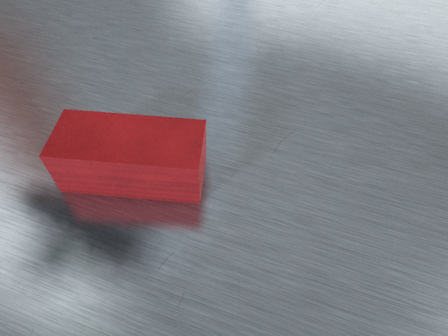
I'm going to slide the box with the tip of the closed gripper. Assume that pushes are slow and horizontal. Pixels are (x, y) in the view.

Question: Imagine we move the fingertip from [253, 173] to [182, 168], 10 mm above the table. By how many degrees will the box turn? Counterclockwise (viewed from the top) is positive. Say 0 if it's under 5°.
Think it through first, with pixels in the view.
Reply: In the view, it goes mostly left.
The center of mass is at [131, 156]. Projected to the push's height, it's at [134, 164].
The push's line passes through the center of mass.
Pushing left, through the center of mass, slides it with almost no turn.
Answer: 0
